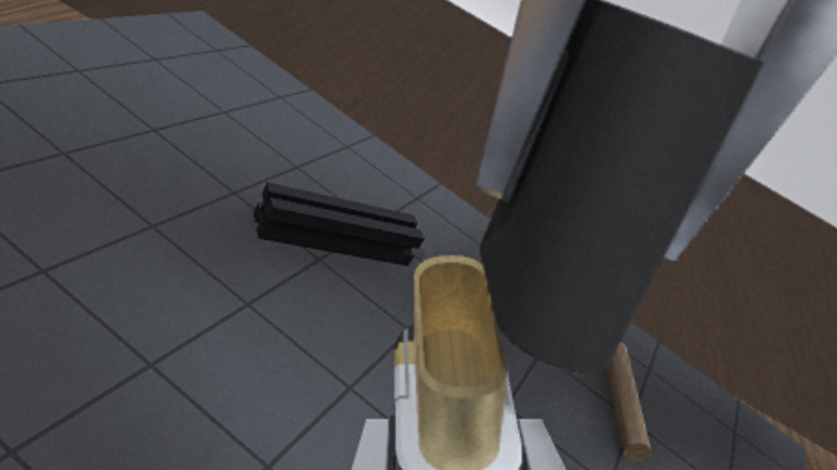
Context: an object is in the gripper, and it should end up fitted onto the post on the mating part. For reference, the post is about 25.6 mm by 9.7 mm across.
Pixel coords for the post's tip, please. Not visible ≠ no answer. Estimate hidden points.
(457, 318)
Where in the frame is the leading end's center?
(537, 299)
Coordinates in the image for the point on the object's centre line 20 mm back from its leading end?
(610, 139)
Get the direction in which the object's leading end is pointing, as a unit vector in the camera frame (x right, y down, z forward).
[-0.32, 0.88, 0.35]
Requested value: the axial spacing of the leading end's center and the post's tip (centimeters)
0.46
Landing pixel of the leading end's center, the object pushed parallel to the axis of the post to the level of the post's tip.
(533, 329)
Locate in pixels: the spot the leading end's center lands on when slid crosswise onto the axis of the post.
(458, 288)
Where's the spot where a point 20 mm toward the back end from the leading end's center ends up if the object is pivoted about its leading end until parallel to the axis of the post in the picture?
(556, 144)
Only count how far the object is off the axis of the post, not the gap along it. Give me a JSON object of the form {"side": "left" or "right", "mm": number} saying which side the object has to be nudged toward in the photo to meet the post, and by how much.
{"side": "left", "mm": 9.2}
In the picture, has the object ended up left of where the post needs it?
No
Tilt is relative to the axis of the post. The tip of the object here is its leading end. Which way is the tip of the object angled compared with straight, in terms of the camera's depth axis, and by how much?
Toward the camera, 14°
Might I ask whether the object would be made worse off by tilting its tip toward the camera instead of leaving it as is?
Yes
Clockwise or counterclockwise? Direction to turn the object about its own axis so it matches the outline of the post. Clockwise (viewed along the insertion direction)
Counterclockwise
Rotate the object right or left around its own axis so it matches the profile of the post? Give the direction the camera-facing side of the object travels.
Right
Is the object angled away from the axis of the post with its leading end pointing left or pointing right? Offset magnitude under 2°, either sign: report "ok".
Left
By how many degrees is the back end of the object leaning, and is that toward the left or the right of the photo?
17°, toward the right.
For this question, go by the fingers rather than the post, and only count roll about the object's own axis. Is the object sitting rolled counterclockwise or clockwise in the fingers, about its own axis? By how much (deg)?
12° counterclockwise
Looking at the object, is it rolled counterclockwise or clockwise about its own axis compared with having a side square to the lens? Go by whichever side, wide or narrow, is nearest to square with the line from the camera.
Counterclockwise
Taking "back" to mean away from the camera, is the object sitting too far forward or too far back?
too far forward
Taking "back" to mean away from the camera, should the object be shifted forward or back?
back
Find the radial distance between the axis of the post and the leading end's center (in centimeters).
0.92
